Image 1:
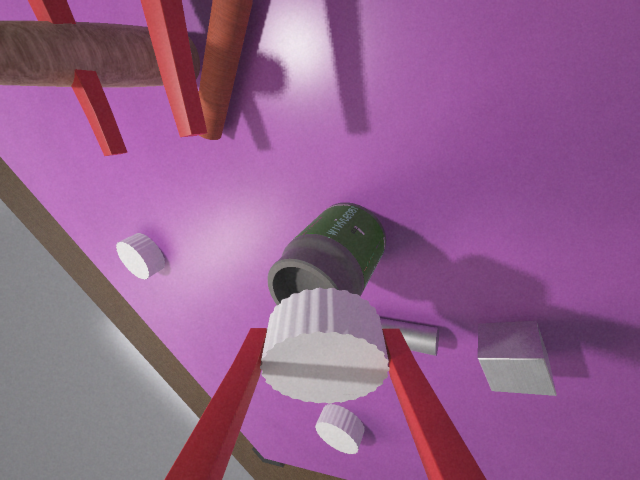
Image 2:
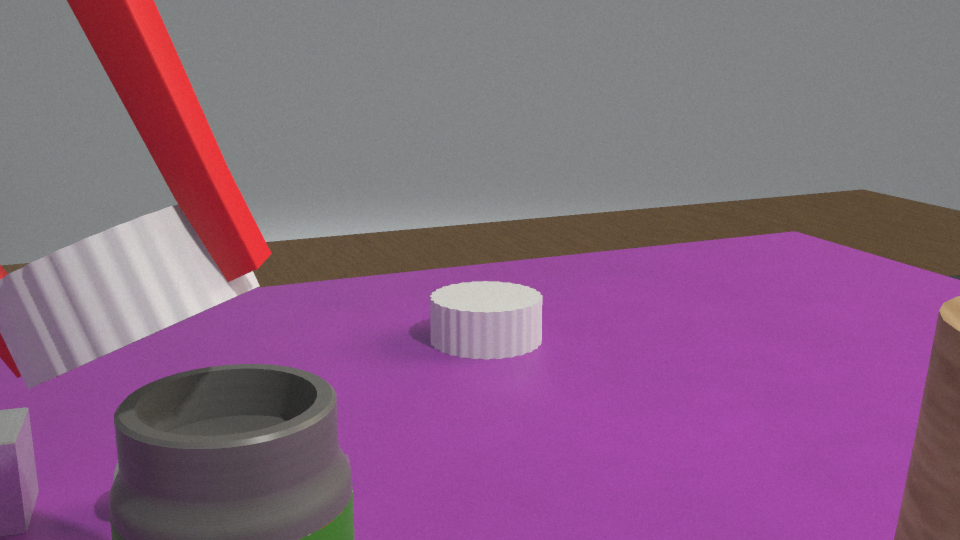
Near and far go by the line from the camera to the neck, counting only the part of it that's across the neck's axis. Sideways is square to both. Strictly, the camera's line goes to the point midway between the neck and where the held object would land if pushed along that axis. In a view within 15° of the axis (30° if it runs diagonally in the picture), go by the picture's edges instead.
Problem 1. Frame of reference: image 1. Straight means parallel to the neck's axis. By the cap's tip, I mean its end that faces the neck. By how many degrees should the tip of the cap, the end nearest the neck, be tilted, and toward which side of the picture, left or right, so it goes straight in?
24° to the right
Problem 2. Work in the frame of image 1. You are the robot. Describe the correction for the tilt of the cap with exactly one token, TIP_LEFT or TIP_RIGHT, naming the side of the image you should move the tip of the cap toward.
TIP_RIGHT
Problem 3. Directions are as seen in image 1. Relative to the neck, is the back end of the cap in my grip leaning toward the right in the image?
Yes
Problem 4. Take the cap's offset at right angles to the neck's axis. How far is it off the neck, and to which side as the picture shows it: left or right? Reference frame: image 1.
19 mm to the right
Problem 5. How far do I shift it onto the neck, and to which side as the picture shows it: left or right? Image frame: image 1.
19 mm to the left
